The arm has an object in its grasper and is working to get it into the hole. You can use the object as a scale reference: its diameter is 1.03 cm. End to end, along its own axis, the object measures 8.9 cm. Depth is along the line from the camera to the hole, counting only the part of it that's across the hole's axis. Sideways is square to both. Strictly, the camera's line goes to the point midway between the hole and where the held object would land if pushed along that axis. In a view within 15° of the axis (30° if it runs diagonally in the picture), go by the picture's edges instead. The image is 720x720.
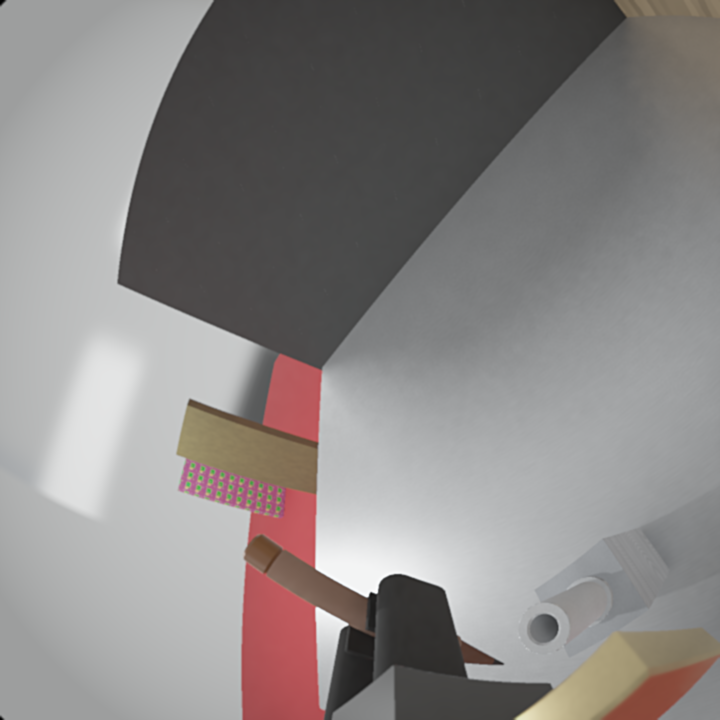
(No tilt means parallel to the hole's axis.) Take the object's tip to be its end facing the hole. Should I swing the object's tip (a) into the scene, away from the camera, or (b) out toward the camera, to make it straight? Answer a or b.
a
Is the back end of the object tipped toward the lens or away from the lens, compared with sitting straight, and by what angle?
Away from the lens, 8°
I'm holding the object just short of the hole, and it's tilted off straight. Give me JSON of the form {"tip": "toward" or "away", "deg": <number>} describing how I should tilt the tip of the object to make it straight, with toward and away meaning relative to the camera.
{"tip": "away", "deg": 8}
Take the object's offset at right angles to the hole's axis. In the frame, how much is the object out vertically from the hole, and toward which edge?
4.8 mm, toward the bottom edge
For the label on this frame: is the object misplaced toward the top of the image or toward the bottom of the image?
Bottom
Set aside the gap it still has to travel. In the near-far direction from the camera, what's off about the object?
It's too far from the camera.
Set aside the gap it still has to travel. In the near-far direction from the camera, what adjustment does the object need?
Move it nearer the camera.
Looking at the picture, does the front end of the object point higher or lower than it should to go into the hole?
lower
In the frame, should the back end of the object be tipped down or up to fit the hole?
down
